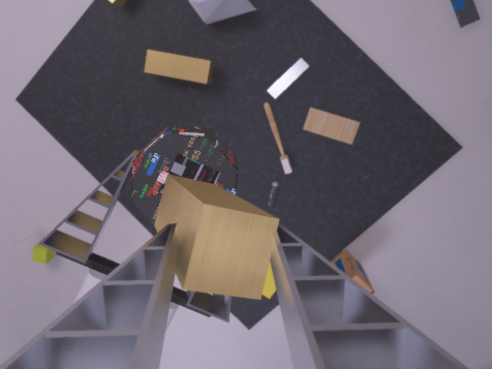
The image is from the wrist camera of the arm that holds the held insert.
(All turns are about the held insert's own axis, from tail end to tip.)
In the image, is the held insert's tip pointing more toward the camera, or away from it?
Away
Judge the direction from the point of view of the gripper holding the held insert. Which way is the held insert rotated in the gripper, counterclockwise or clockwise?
Clockwise
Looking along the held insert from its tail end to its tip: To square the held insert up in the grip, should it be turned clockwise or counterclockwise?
Counterclockwise
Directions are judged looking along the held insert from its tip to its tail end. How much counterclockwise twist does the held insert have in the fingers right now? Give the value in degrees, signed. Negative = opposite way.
+16
